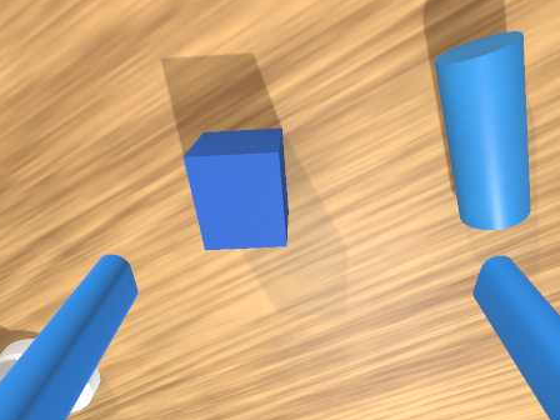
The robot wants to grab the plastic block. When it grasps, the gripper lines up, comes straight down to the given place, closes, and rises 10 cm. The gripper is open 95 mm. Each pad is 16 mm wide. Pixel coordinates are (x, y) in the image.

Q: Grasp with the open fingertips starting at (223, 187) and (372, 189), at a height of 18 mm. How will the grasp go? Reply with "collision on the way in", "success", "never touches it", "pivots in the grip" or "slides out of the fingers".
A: collision on the way in
